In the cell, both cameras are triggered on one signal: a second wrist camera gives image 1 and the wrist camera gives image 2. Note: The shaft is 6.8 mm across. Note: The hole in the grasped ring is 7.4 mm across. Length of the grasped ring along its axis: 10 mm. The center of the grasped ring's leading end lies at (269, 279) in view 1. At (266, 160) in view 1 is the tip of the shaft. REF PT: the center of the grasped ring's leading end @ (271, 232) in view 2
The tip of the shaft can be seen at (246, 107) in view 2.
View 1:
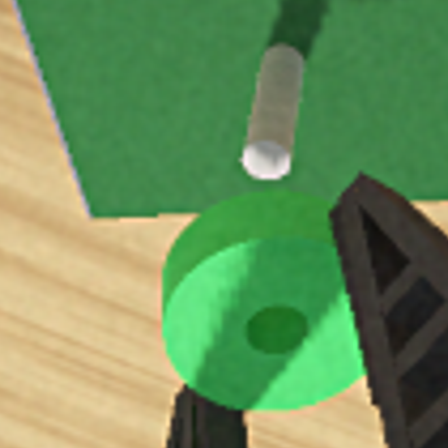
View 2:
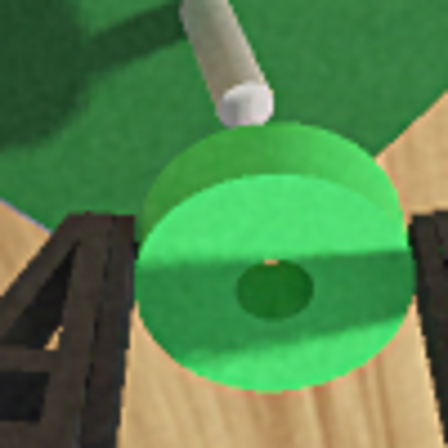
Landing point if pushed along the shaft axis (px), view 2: (218, 99)
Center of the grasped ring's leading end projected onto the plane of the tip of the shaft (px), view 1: (289, 151)
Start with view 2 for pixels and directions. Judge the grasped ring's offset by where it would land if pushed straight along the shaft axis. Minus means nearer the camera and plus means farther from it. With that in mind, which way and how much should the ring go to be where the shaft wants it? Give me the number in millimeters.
+3 mm
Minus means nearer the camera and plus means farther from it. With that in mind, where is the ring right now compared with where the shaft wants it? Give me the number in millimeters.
-3 mm
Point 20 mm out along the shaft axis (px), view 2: (290, 209)
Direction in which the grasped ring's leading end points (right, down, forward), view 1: [-0.05, -0.57, 0.82]
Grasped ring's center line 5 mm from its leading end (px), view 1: (273, 305)
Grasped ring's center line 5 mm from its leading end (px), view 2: (273, 261)
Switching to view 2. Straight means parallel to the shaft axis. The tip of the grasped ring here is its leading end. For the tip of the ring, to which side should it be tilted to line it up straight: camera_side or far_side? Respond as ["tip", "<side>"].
["tip", "camera_side"]
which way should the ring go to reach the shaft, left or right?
right
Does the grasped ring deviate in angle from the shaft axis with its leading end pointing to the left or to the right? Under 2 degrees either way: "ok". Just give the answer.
Right
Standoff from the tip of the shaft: 25 mm
